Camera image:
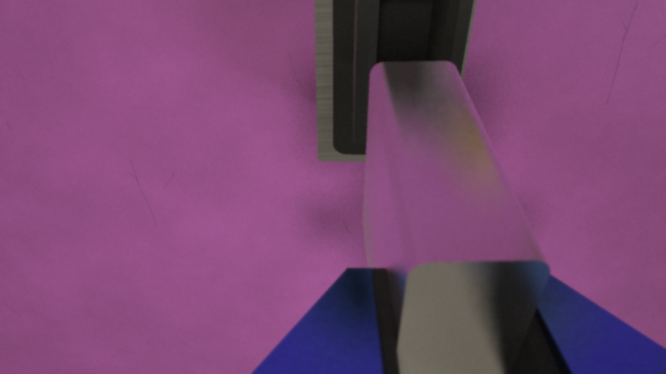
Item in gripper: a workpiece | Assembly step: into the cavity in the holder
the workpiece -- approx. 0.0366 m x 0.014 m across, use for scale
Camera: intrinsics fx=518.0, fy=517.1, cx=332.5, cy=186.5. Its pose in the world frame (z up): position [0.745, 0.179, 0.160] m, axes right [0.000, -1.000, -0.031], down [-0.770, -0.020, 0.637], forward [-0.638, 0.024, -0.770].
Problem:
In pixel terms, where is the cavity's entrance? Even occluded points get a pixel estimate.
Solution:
[409, 61]
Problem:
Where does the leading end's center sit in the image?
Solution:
[404, 155]
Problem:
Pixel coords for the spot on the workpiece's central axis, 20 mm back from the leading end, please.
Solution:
[422, 234]
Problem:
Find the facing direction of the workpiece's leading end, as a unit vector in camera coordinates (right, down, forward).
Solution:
[-0.03, -0.64, 0.77]
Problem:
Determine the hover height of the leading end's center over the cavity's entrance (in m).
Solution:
0.0376
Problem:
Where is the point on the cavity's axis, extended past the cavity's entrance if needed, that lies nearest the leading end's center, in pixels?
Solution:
[426, 155]
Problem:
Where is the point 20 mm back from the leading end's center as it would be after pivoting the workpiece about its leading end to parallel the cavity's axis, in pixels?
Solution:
[414, 234]
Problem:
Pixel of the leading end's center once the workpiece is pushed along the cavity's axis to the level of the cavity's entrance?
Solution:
[392, 61]
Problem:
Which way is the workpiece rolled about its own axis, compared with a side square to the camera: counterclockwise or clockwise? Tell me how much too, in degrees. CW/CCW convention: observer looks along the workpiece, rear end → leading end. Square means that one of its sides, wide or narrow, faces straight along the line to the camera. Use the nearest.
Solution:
15.4° clockwise
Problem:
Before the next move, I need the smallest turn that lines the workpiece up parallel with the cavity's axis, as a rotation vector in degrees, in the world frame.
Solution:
[-4, 0, 0]
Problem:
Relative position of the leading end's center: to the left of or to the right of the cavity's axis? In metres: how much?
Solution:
0.0038 m left
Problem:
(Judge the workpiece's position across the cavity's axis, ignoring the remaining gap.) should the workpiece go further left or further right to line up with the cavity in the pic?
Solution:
further right
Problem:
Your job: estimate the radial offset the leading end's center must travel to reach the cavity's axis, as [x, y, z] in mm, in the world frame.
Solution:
[0.1, -3.9, 0.0]
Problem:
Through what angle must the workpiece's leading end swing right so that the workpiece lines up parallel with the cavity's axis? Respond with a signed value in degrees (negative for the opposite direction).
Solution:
3.4
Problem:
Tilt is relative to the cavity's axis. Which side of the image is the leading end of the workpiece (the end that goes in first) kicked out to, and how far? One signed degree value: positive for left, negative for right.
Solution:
3.4°
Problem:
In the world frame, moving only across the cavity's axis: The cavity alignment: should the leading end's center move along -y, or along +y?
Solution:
-y
